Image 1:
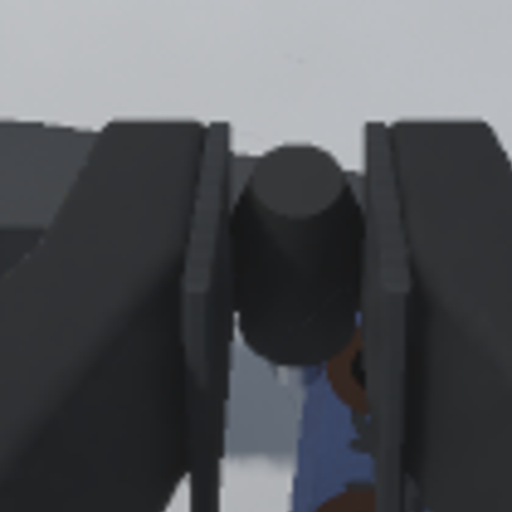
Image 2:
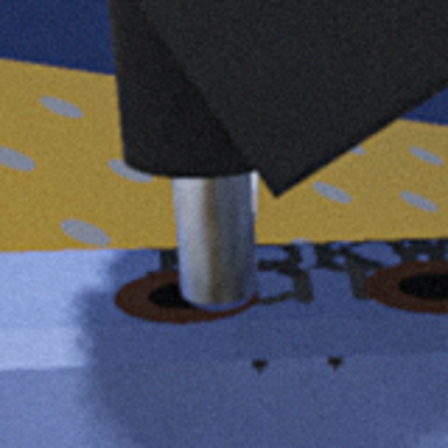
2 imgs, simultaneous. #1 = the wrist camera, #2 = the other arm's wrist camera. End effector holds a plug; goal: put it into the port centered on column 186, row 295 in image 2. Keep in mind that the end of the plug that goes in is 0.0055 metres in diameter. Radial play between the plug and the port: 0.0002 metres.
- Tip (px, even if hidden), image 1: (297, 368)
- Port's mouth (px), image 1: (379, 368)
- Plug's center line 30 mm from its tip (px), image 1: (297, 199)
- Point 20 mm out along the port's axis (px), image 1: (388, 271)
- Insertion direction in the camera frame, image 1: [0.00, 0.59, 0.81]
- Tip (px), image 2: (220, 300)
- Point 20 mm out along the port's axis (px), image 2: (175, 36)
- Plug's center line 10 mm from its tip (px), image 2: (211, 165)
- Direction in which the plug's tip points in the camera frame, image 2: [0.07, 0.91, 0.41]
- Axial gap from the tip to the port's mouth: 2.9 mm
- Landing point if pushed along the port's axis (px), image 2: (222, 337)
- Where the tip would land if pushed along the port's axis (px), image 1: (297, 381)
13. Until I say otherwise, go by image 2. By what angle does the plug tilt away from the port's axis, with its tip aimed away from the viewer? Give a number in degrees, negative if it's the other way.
0
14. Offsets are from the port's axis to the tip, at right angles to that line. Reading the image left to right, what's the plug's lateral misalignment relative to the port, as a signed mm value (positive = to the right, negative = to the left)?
+2.5 mm
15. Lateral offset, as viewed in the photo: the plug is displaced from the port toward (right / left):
Right
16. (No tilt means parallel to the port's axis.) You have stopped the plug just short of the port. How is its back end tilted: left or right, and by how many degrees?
Left, 2°
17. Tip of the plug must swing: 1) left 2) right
1
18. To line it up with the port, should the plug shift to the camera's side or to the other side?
the other side
